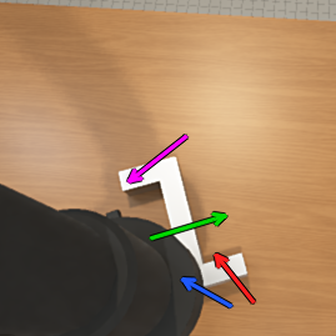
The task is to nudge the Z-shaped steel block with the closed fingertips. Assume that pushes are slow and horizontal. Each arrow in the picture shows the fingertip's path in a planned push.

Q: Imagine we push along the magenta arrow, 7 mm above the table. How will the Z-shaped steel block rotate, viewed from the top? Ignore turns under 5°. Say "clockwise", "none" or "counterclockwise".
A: counterclockwise
